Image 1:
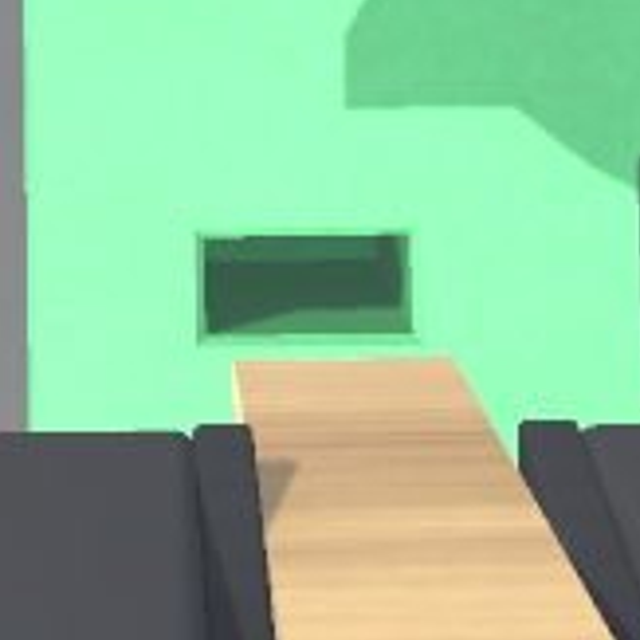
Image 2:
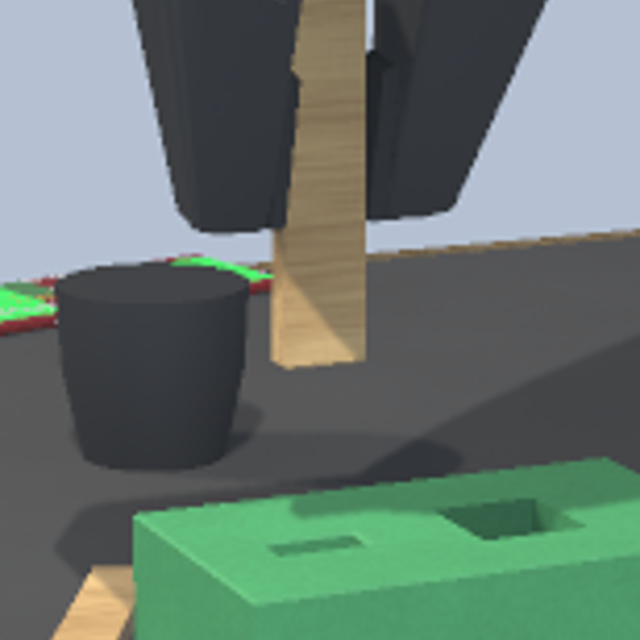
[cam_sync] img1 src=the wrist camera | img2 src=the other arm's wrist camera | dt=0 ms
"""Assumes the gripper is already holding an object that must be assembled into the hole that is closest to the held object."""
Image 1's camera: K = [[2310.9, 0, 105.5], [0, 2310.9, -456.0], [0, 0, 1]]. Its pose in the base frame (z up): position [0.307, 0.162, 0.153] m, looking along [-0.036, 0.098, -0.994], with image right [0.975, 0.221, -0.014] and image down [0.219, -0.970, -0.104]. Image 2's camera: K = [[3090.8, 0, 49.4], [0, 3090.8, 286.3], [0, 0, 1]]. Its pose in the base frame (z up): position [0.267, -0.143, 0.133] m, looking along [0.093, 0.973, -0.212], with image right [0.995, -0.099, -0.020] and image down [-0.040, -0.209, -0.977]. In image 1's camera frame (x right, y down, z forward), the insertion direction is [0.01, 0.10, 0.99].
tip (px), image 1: (344, 400)
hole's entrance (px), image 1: (308, 286)
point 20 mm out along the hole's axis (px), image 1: (348, 403)
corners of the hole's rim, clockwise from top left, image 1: (203, 238), (411, 235), (414, 335), (205, 338)
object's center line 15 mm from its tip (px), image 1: (387, 526)
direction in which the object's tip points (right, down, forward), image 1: [0.01, 0.10, 0.99]
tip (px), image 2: (318, 362)
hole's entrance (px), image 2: (317, 542)
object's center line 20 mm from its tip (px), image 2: (318, 157)
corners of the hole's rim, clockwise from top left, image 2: (263, 542), (352, 531), (371, 543), (281, 554)
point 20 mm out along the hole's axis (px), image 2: (316, 342)
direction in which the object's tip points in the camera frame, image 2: [0.02, 0.98, 0.21]
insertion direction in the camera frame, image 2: [0.02, 0.98, 0.21]
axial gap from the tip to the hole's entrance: 18.1 mm
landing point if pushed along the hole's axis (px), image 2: (318, 544)
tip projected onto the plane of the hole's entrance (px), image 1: (309, 295)
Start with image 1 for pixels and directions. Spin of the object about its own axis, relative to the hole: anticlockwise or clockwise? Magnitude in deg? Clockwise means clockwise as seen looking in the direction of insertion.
0°
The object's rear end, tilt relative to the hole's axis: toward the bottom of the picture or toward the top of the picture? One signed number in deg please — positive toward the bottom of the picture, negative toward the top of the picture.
0
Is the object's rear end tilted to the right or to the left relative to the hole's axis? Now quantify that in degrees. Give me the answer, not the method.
0°
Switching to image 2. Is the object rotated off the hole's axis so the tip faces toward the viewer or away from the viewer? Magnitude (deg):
0°
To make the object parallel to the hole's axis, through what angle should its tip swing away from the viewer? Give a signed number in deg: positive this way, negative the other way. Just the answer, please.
0
